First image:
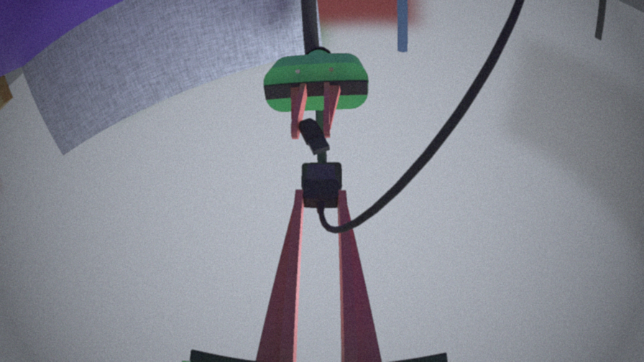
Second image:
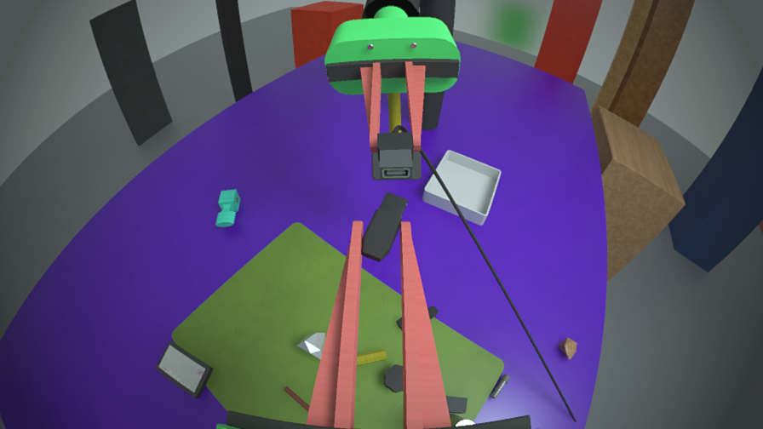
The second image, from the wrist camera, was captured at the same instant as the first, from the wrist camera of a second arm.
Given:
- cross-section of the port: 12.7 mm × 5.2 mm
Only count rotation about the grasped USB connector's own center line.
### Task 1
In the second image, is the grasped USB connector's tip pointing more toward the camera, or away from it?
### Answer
away

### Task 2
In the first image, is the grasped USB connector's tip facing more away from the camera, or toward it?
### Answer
toward
